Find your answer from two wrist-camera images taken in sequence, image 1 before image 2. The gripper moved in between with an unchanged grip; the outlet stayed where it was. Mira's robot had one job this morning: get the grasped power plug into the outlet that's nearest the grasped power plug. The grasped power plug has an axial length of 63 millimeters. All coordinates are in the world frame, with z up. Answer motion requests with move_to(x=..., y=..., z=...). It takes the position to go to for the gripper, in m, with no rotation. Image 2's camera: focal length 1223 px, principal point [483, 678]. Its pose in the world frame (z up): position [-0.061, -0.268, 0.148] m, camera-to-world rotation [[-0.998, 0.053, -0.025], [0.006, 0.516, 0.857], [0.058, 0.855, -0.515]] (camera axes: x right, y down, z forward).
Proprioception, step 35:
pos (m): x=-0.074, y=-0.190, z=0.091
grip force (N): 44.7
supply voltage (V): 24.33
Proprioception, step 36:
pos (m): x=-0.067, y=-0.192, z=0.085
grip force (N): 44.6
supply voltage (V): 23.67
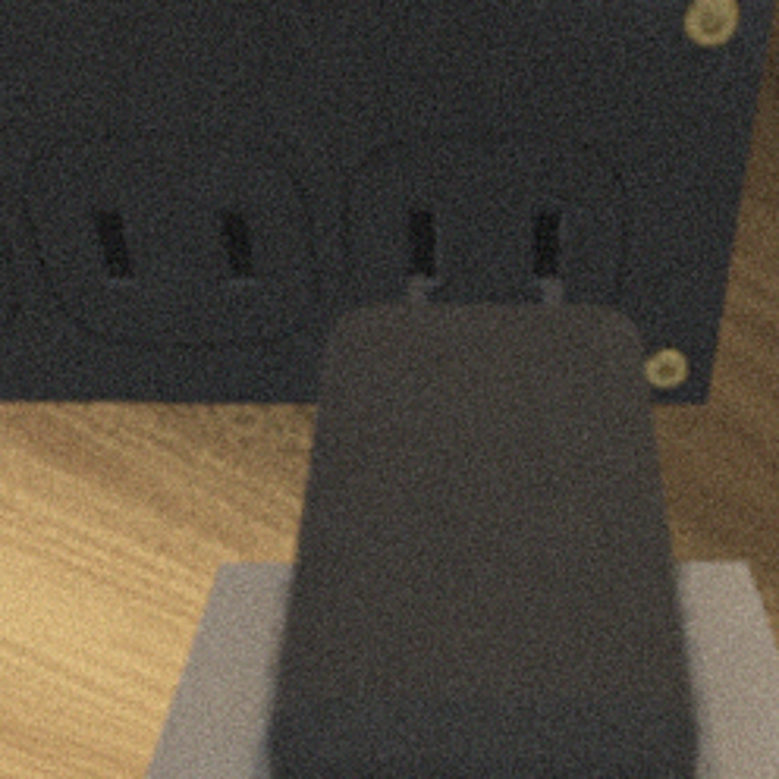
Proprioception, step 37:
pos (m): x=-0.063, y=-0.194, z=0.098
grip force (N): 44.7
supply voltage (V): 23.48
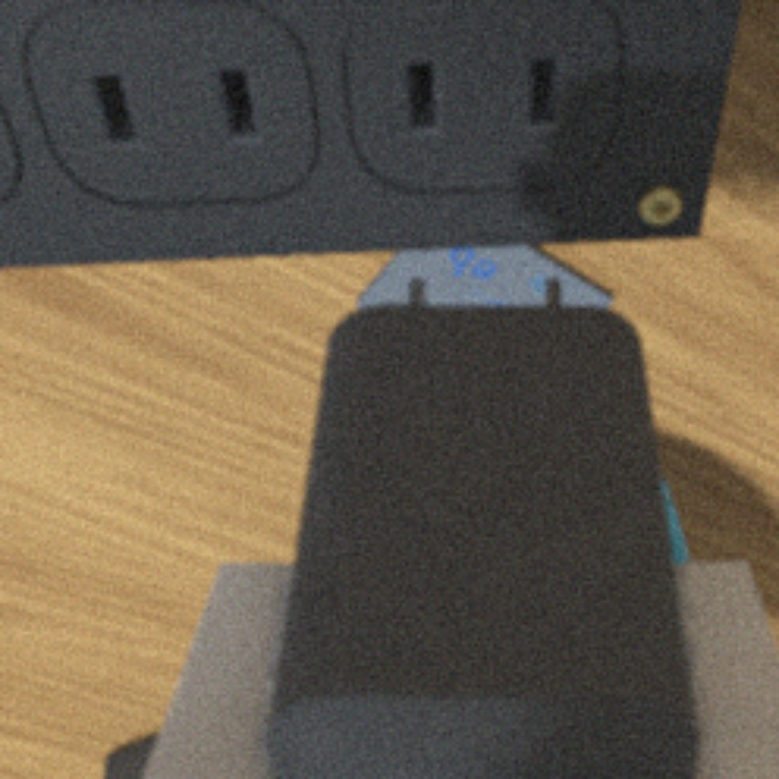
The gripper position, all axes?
x=-0.063, y=-0.194, z=0.098
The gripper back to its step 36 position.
move_to(x=-0.067, y=-0.192, z=0.085)
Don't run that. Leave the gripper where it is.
move_to(x=-0.063, y=-0.194, z=0.098)
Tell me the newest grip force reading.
44.7 N
